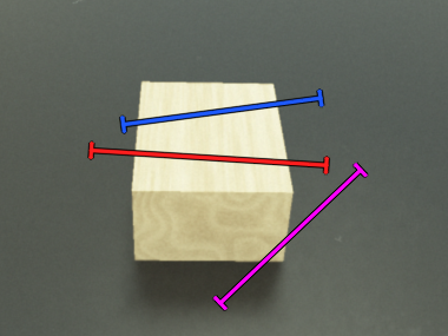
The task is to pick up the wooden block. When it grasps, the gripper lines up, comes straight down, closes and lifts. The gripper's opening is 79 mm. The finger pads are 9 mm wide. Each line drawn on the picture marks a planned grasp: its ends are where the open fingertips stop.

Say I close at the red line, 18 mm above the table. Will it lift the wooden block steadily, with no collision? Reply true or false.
true
